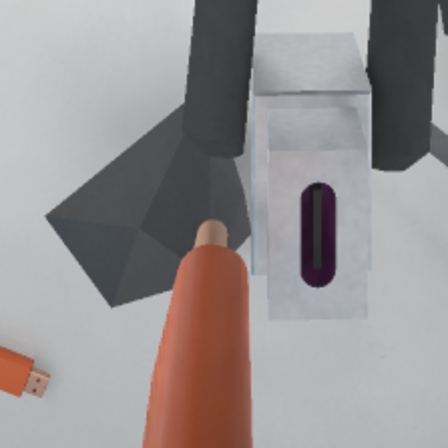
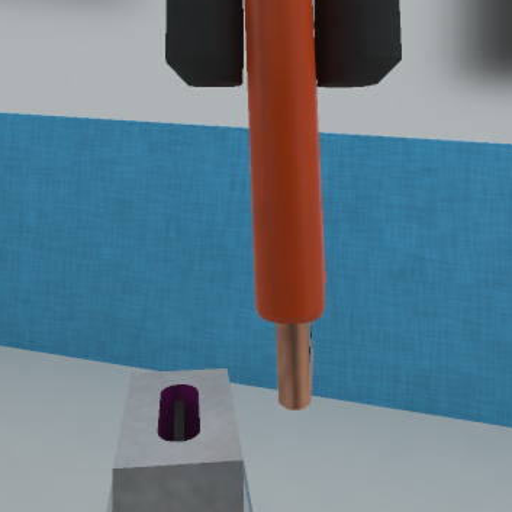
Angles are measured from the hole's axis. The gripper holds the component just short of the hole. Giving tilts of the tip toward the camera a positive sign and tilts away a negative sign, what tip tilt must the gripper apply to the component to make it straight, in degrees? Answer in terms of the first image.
+2°

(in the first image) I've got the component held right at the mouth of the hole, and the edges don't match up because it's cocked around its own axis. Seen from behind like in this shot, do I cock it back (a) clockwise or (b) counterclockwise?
b

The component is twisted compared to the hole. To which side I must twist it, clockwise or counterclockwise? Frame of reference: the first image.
Counterclockwise

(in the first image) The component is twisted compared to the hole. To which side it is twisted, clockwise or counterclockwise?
Clockwise

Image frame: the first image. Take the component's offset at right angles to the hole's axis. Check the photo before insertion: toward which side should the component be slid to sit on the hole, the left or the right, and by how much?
The right, 9.6 mm

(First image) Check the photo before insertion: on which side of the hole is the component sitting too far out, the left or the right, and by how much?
The left, 9.6 mm

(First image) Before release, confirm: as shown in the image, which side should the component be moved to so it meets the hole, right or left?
Right

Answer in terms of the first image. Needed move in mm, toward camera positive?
2.3 mm

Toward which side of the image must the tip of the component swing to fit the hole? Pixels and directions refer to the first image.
Right
